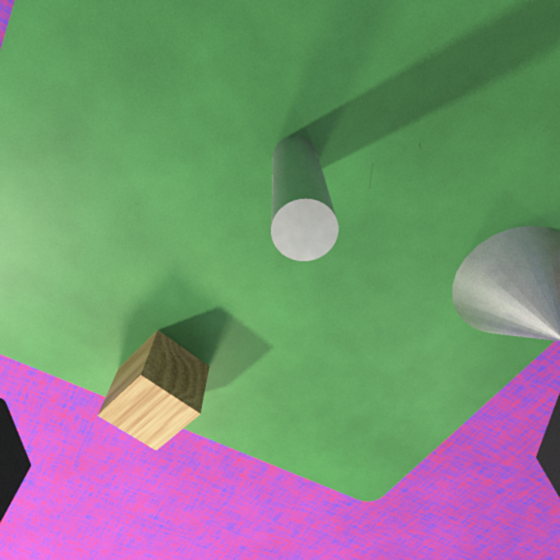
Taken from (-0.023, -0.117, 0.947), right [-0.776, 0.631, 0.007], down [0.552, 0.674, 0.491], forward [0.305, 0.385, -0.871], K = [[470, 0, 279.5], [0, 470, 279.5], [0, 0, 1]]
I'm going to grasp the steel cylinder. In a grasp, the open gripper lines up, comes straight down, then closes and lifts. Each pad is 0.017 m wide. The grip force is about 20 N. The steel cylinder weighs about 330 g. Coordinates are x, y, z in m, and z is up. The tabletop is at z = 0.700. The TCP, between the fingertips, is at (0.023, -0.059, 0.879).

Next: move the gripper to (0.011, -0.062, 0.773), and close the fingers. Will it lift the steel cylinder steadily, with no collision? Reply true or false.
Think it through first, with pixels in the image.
Open fingertips: (160, 203) and (435, 199)
Their height above the table: 0.073 m
Way in: clear.
The fingers overlap it by 0.023 m from their tips.
Width at the pads: 0.023 m
Once gripped, the pads press on it head-on.
Weight: about 330 g
Center of mass: (298, 187), 0.003 m horizontally from the middle of where it's gripped
The pads can hold that.
Answer: true

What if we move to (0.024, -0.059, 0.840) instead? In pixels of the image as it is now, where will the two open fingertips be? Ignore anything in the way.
(85, 325) and (473, 319)

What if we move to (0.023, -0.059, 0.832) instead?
(96, 308) and (465, 302)

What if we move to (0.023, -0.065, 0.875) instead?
(3, 402) and (524, 394)
